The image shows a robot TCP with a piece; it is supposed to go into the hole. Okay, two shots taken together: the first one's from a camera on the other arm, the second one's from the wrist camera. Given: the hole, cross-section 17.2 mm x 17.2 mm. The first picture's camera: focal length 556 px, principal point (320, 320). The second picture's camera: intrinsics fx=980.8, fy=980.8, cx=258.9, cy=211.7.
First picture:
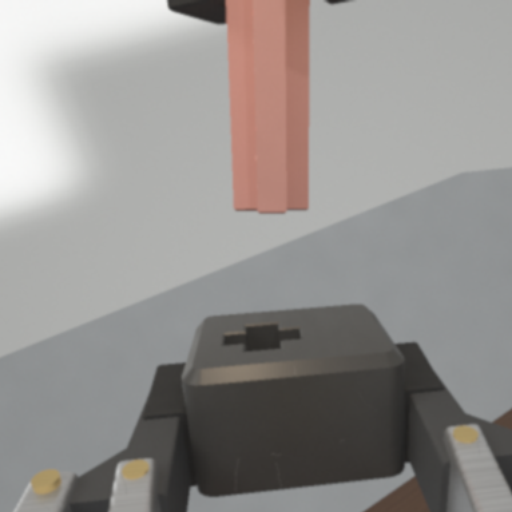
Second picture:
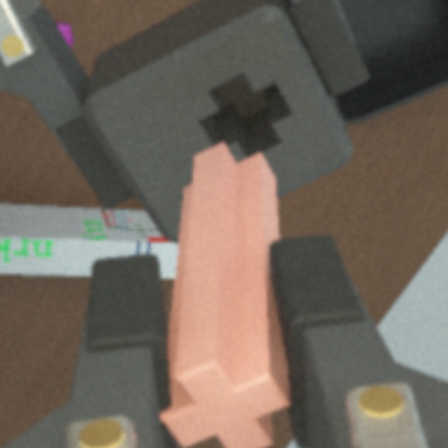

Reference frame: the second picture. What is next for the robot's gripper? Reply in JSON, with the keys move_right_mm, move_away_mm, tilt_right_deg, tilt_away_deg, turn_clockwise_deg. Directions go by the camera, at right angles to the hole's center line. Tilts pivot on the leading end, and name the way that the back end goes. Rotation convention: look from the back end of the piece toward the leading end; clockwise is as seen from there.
{"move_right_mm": 4.5, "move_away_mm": 0.3, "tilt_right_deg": 3, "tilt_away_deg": -1, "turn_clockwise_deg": 0}

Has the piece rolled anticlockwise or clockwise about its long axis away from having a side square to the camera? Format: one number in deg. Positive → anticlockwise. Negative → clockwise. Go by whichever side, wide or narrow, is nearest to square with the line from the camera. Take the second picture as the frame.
29

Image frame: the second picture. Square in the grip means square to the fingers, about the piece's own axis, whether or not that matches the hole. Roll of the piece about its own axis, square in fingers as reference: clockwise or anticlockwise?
Anticlockwise
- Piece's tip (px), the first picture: (271, 209)
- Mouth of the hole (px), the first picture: (262, 335)
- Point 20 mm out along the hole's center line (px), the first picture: (254, 248)
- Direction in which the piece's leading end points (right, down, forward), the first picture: [-0.01, 0.95, 0.31]
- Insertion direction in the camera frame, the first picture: [0.05, 0.95, 0.32]
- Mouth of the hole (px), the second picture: (245, 118)
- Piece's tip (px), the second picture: (229, 182)
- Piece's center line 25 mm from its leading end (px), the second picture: (228, 258)
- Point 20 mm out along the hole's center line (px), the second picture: (252, 160)
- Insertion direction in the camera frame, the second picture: [-0.07, -0.47, 0.88]
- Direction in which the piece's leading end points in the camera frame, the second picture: [-0.02, -0.50, 0.87]
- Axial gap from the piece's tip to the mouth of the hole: 28.2 mm
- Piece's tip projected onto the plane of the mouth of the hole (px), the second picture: (223, 120)
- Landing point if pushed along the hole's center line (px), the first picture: (281, 337)
